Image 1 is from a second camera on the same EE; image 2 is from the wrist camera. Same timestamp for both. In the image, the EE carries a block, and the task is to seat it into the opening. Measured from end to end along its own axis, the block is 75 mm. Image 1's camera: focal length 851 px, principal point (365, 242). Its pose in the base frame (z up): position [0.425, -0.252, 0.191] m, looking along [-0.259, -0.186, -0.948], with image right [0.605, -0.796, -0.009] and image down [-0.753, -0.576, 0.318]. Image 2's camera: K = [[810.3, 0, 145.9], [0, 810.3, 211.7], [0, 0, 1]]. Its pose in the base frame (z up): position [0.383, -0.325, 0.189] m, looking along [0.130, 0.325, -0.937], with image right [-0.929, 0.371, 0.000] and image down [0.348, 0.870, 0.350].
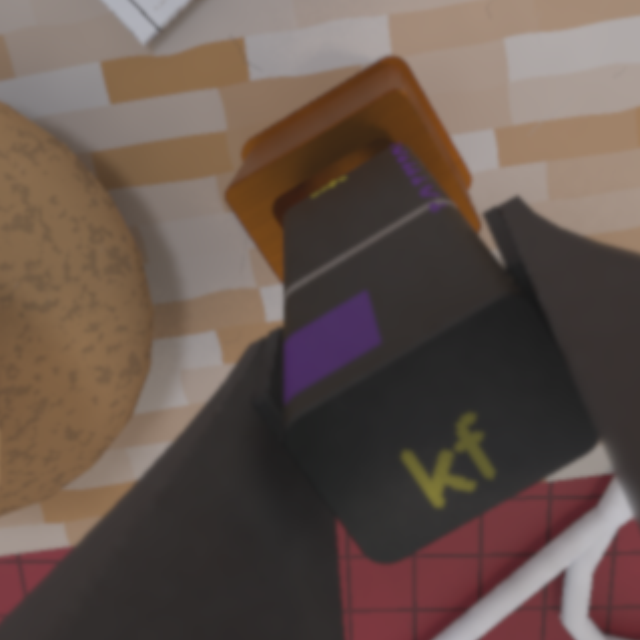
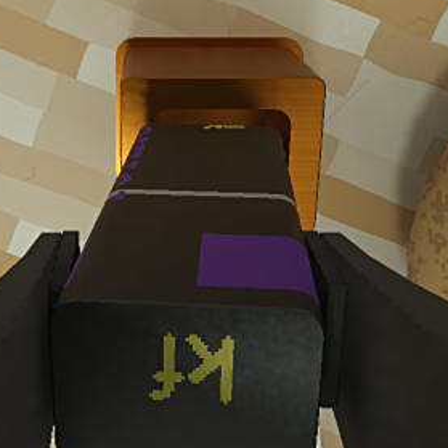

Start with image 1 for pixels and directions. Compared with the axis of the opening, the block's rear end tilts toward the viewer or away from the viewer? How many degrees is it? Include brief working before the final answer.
If it were straight, the block would be seen about 17° from end-on
It's seen about 16° from end-on
Its rear end leans 17 - 16 = 1° toward the viewer, so its tip points away from the viewer
So: 1° toward

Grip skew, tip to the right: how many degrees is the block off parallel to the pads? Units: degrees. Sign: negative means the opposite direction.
-6

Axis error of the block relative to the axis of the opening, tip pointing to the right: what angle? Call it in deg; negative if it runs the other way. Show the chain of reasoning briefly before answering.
Tip at (368, 221)
50 mm back along its center line: (408, 331)
If it were straight, that would be at (366, 344)
The difference has a component of 41.3 px to the right
At about 8.33 px/mm, that's 41.3 / 8.33 = 5.0 mm
Its rear end leans asin(5.0 / 50) = 6° that way, so its tip points to the left
So: -6

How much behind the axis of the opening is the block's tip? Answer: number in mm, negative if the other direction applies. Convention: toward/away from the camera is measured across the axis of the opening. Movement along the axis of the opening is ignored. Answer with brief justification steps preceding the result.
Image 1: tip at (368, 221), opening at (353, 212)
Image 2: tip at (207, 175), opening at (220, 159)
Let g be the gap along the axis, d the offset away from image 1's camera, and s the offset to the right in image 1
s ≈ 2.8 mm
In image 1 it looks 1.4 mm out along the axis: 0.28 g + 0.96 d - 0.03 s = 1.4
In image 2 it looks 2.1 mm out along the axis: 0.3 g - 0.6 d - 0.75 s = 2.1
Solving: g = 10.8 mm, d = -1.6 mm
So: -1.6

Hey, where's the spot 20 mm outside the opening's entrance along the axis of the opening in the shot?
(350, 246)

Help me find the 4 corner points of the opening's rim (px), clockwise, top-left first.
(265, 203), (388, 131), (441, 220), (320, 288)

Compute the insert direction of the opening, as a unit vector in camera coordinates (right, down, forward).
[0.01, -0.32, 0.95]

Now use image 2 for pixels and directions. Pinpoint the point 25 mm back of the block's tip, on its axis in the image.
(202, 220)

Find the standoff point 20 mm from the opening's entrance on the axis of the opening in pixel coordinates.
(230, 192)

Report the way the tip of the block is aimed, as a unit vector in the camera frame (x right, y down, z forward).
[0.10, -0.32, 0.94]

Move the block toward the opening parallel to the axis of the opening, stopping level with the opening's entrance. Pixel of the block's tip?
(204, 158)

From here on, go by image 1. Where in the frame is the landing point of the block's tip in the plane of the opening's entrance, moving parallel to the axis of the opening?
(368, 204)
